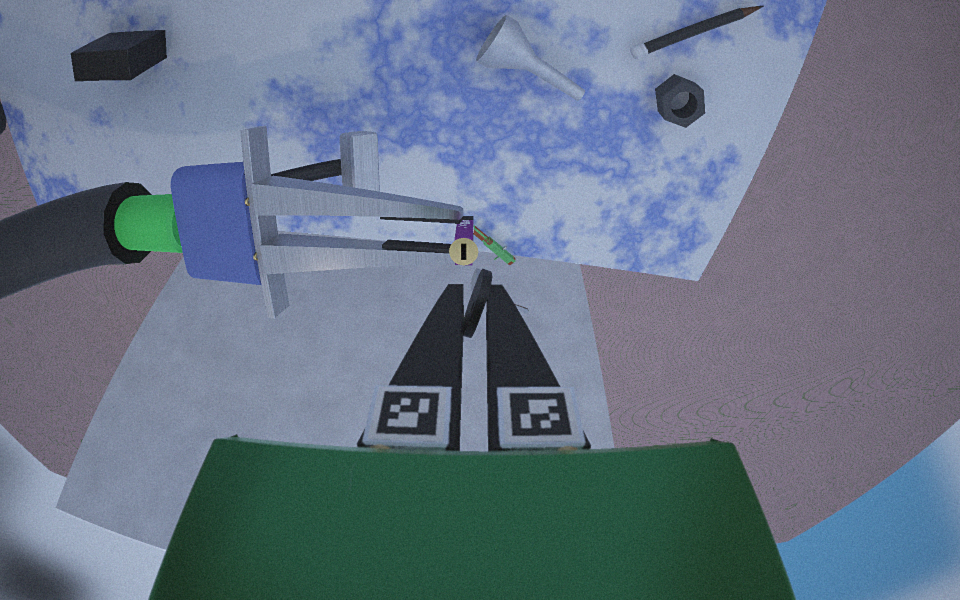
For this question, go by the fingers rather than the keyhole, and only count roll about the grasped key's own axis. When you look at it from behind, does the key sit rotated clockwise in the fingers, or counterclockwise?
clockwise

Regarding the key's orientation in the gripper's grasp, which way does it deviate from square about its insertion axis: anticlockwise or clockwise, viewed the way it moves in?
Clockwise

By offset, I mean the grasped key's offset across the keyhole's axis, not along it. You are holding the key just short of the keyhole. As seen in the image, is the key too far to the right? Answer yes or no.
Yes

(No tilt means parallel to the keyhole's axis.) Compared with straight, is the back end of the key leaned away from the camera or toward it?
Toward the camera

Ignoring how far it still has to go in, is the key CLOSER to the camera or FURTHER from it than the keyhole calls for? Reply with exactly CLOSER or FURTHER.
FURTHER

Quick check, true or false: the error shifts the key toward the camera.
False

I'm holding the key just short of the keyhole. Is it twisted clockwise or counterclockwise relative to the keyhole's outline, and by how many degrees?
Clockwise, 19 degrees.

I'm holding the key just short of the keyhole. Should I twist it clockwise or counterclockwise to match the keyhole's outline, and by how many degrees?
Counterclockwise, 19 degrees.
